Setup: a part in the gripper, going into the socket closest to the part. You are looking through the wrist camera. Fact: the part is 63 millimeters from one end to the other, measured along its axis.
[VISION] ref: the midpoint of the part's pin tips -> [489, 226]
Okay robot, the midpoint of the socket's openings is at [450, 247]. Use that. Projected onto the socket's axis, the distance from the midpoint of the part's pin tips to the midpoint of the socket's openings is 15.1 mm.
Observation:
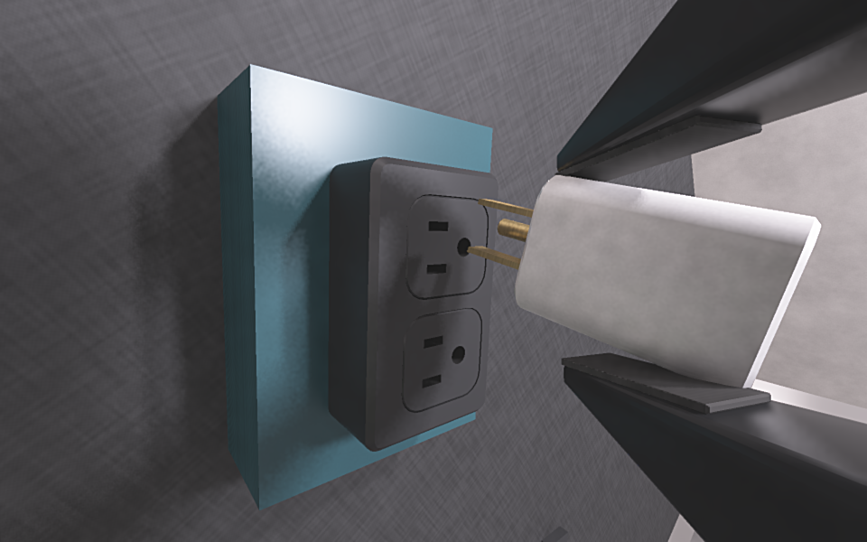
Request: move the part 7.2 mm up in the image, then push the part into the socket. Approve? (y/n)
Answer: No. That move goes the wrong way. Swing the part's back end 10 deg up in the image and 9 deg closer to the camera, pivoting on its tip. Shift the part 7.2 mm down in the image. Then guide it straight in.
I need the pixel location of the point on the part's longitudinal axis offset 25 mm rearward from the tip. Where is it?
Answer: [576, 250]
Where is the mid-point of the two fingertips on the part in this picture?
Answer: [582, 268]
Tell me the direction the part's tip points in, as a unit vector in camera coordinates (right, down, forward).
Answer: [-0.73, -0.30, 0.62]
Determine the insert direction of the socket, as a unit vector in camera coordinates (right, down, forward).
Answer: [-0.64, -0.13, 0.76]
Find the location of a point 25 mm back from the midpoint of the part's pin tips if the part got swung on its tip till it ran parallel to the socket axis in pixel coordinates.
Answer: [572, 230]
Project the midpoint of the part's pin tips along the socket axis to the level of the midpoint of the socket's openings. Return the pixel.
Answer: [452, 223]
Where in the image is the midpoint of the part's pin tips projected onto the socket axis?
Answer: [487, 252]
